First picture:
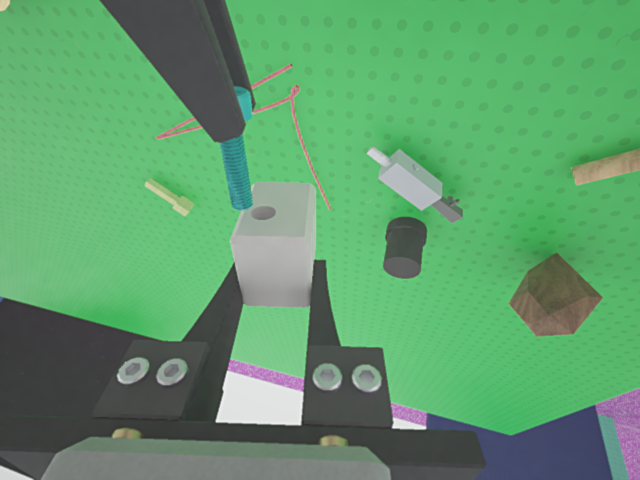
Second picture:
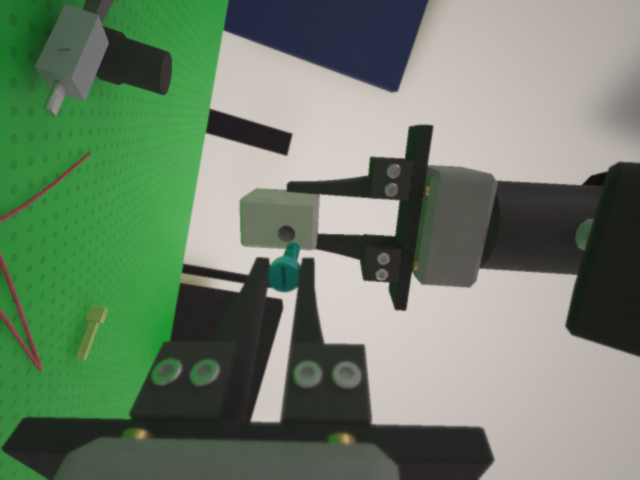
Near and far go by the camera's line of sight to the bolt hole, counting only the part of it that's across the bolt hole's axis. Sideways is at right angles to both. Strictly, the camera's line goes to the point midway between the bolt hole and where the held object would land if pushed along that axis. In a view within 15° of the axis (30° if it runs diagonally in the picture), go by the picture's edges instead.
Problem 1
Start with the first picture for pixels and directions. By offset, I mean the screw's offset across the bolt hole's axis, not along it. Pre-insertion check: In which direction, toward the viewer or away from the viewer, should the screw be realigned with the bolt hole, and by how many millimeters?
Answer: Away from the viewer, 2.2 mm
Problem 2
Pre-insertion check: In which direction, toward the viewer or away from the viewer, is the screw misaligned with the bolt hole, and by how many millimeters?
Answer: Toward the viewer, 2.2 mm
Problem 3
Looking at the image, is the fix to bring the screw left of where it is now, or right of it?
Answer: The fix is to bring it right.
